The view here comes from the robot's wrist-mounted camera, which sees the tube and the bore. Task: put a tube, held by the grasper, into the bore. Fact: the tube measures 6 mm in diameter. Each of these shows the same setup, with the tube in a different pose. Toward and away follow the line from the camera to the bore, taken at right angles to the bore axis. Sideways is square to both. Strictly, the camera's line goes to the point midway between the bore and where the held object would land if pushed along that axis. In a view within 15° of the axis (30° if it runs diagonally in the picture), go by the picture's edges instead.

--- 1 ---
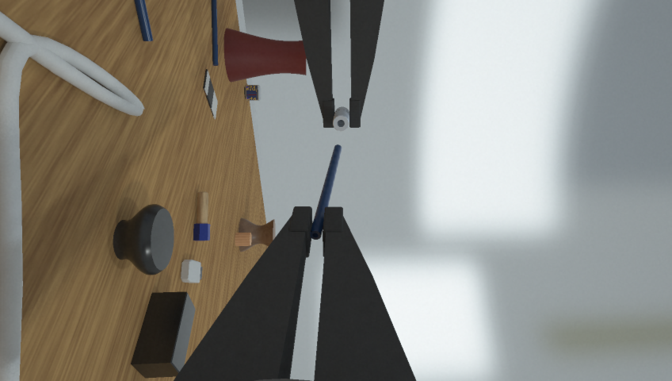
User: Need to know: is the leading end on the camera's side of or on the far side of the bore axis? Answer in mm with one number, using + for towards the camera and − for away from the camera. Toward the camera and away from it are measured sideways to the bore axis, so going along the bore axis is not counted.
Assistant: -4.7
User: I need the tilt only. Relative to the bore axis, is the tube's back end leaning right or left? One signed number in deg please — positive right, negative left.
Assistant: -3
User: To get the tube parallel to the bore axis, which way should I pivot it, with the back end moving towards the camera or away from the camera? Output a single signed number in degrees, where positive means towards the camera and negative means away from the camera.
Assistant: 3
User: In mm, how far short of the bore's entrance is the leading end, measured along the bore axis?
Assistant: Hard to tell from this far: probably 39 to 72 mm. A closer look would help.

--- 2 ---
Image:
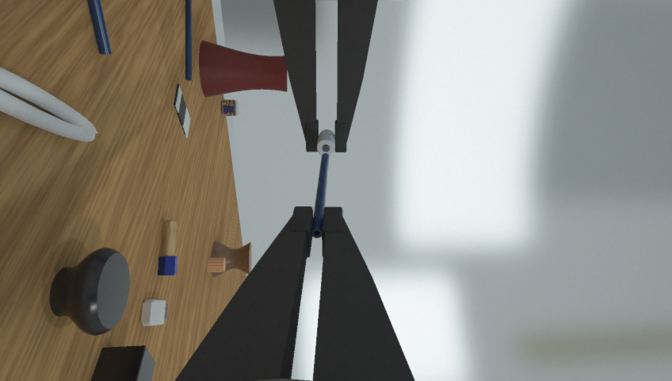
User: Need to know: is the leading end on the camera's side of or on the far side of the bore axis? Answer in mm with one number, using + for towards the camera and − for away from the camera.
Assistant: -3.4
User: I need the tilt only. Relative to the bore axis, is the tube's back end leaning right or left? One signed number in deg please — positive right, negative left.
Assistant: 0
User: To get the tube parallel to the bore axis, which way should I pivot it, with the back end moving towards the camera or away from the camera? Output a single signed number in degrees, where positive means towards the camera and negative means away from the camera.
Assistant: 0
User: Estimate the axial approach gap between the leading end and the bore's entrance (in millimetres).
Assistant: 10.0

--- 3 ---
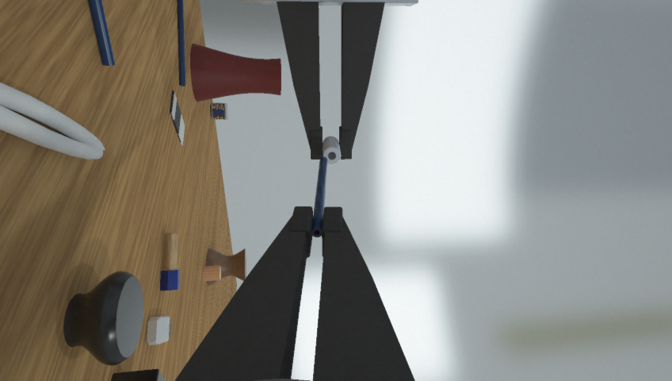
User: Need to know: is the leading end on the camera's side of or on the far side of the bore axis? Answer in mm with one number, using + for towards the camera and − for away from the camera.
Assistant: -2.2
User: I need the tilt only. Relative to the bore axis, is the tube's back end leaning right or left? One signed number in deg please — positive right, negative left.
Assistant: -2
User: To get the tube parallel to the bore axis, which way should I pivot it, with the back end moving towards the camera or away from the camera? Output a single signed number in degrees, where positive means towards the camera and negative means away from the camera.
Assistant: -2
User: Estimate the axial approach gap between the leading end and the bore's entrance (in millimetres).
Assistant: 2.5

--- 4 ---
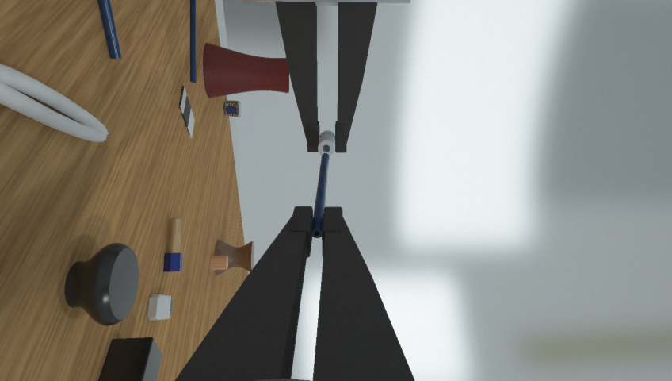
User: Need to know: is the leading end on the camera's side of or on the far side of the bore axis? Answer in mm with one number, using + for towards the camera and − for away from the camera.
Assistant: 0.0
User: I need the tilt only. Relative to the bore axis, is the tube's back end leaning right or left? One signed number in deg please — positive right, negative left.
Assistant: 0
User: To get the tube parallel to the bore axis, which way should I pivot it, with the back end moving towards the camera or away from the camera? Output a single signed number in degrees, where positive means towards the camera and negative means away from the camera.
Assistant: 0
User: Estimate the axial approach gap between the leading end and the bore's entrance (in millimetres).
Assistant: 18.6

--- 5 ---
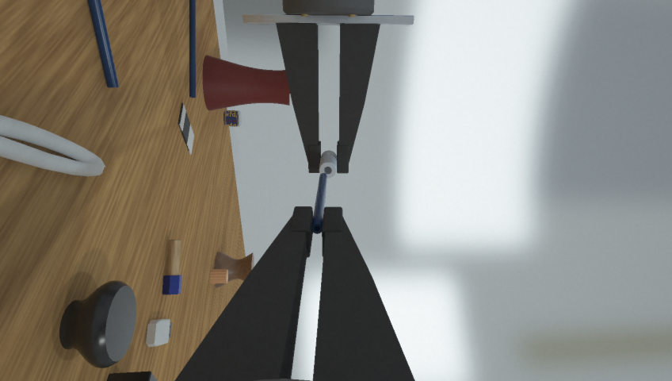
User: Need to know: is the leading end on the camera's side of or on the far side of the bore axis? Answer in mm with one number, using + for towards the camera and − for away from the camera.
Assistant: -2.6
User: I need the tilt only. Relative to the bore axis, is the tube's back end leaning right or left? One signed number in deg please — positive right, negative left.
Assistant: 0
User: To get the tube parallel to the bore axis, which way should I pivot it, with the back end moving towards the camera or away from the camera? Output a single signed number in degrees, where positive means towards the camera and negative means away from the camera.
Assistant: -10
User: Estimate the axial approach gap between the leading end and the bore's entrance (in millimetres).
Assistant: 7.2

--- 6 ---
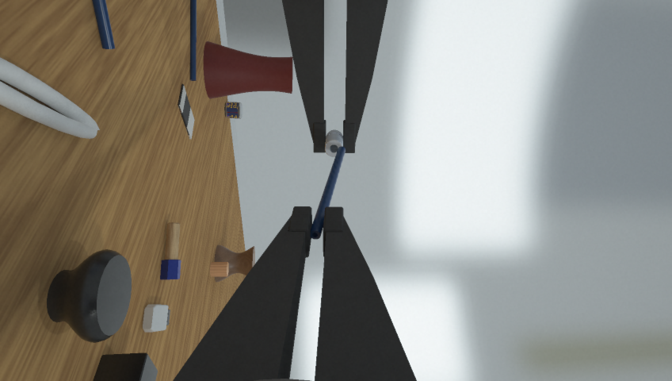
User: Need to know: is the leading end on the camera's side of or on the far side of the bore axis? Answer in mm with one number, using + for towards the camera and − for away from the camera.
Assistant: 0.2
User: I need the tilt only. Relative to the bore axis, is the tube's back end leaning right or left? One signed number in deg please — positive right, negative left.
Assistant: -7
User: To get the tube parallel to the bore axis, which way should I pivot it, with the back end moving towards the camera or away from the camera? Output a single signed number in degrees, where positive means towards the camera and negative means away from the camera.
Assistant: 5
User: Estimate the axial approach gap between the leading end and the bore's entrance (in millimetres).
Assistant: 2.9

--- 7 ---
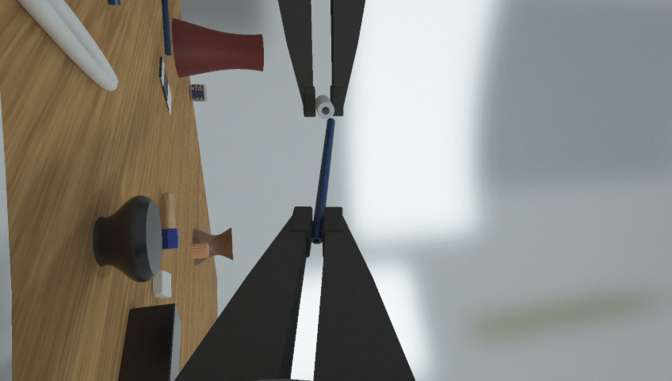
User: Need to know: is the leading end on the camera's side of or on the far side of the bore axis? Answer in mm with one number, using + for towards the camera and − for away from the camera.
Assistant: 1.1
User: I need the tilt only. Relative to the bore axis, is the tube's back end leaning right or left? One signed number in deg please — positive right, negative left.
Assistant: -17
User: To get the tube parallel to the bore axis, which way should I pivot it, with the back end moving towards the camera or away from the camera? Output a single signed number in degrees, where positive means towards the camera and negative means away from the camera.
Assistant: 13
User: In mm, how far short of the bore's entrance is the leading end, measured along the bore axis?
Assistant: Hard to tell from this far: probably 29 to 61 mm. A closer look would help.

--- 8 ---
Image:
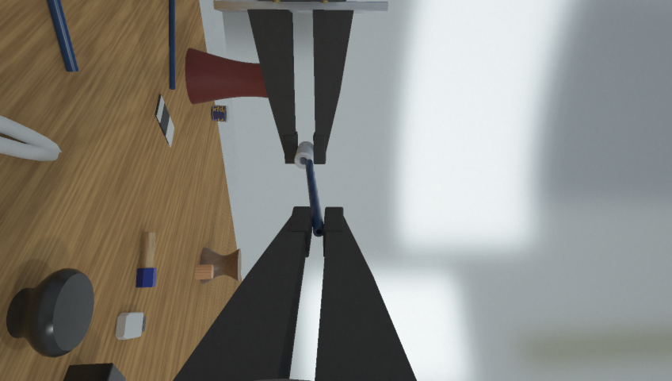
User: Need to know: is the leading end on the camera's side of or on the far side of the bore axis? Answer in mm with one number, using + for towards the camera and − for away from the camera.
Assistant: 1.8
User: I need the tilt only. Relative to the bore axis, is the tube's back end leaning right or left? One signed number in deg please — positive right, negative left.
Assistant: 6
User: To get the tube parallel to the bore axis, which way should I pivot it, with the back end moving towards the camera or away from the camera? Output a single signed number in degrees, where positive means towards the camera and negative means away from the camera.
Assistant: -5
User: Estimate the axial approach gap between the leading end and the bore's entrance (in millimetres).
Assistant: 5.2
